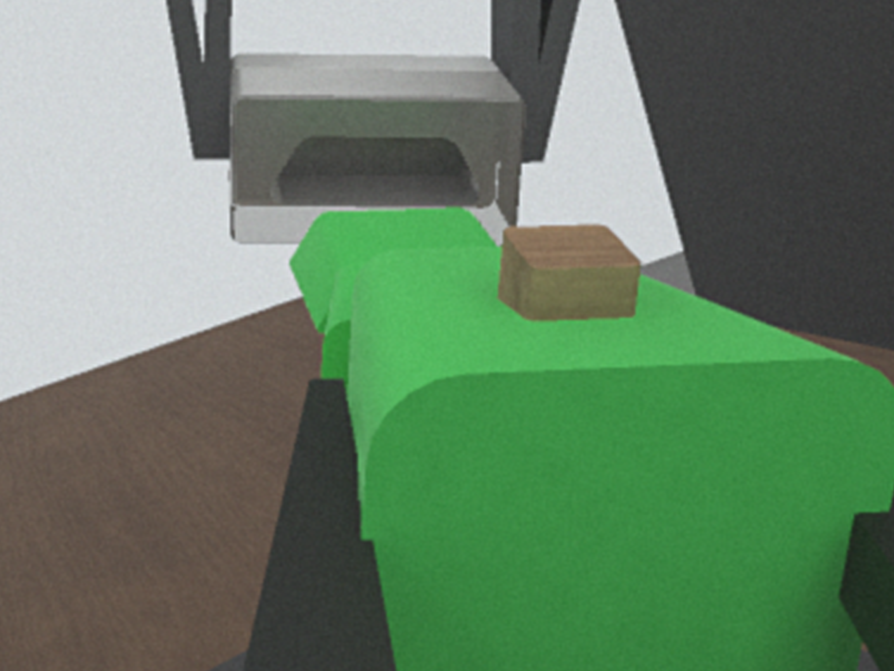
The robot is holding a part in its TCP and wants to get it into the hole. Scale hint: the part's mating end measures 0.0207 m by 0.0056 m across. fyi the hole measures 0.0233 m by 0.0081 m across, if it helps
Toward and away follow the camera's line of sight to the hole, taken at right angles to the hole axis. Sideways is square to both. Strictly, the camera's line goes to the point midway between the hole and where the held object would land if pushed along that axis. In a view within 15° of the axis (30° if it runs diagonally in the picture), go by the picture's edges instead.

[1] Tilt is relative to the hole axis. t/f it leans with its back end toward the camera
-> false
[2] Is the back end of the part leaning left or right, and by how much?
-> Right, 5°
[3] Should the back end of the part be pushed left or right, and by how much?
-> Left, 5°
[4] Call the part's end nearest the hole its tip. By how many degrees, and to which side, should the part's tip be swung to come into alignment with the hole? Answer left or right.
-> 5 degrees, right
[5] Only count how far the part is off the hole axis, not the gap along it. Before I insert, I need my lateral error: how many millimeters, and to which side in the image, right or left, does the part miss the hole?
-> 0.6 mm, left
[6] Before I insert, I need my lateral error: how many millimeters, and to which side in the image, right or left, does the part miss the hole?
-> 0.6 mm, left
